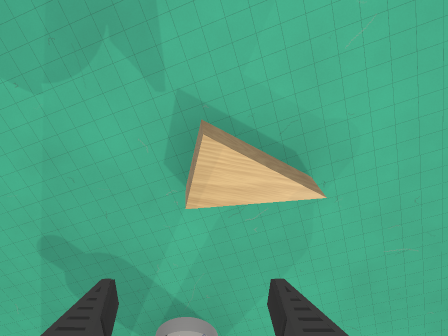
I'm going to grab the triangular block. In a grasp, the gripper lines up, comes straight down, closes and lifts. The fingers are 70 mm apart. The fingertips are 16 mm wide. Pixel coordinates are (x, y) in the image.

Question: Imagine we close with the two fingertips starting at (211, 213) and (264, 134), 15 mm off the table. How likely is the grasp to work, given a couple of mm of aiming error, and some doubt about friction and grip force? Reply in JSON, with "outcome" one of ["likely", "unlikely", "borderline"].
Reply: {"outcome": "likely"}
